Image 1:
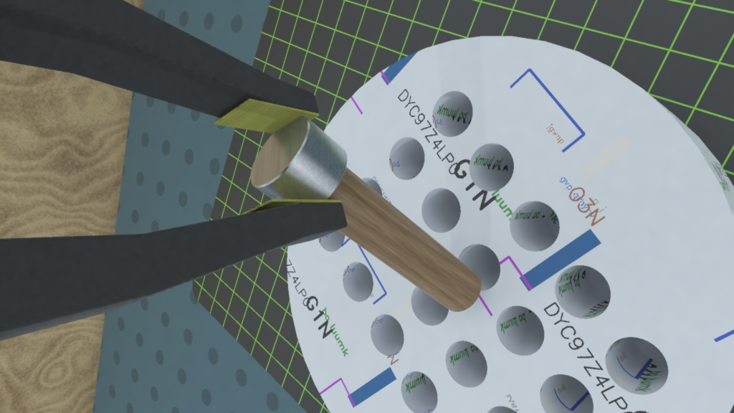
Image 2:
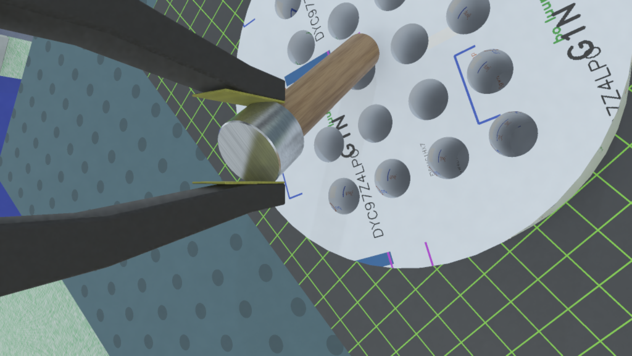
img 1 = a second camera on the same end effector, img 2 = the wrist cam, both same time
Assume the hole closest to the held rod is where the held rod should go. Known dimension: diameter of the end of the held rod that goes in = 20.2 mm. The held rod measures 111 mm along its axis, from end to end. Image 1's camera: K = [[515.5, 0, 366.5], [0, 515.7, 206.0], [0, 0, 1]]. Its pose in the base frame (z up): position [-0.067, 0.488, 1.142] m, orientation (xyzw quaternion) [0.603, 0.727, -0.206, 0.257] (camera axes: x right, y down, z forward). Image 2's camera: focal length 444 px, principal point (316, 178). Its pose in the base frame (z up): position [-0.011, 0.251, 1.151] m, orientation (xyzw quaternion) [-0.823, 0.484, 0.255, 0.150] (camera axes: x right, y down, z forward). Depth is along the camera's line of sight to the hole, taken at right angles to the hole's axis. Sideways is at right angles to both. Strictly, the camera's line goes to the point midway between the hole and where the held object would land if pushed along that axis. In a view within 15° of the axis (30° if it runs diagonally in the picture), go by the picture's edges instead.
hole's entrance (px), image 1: (478, 267)
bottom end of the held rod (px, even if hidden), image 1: (463, 292)
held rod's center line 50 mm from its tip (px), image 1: (393, 238)
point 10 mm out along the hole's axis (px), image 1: (467, 269)
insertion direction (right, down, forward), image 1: [0.62, -0.01, 0.78]
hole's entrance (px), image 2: (358, 71)
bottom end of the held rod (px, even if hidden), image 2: (363, 50)
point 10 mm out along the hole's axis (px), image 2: (349, 67)
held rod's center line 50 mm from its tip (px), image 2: (321, 88)
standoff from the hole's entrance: 7.1 mm
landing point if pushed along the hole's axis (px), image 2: (369, 53)
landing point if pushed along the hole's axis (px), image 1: (470, 290)
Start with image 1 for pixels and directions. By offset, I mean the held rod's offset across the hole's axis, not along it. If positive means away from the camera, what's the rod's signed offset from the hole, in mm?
+6.9 mm
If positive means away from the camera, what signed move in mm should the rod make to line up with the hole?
-6.9 mm
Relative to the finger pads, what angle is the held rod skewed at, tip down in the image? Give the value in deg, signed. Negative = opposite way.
34
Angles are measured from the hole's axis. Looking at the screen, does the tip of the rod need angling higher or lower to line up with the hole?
Higher
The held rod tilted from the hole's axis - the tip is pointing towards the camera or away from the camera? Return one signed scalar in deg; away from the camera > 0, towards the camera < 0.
0
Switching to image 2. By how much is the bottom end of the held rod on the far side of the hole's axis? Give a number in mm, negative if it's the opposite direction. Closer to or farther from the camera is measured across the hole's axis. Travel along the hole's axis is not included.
-1.8
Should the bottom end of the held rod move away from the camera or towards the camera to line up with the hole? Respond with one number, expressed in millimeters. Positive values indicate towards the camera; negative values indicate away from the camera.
-1.8
